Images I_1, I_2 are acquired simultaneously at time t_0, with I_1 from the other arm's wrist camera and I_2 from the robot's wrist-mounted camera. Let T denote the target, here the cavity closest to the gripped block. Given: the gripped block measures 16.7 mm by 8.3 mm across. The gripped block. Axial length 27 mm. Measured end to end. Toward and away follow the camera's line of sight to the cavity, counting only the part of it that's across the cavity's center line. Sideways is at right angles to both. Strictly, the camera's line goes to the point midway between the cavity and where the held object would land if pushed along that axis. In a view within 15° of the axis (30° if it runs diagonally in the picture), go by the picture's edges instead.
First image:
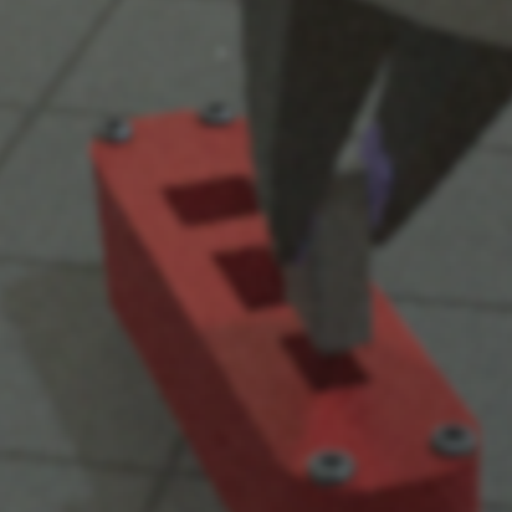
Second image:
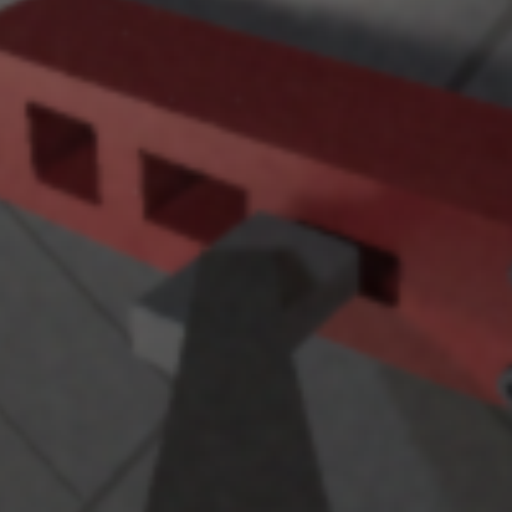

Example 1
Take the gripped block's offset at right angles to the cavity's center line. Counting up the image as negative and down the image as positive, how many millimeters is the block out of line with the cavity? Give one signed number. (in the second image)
-5 mm

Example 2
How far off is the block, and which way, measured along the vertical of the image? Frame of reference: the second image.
5 mm toward the top

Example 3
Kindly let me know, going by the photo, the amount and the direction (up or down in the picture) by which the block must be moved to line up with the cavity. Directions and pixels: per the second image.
Down, 5 mm
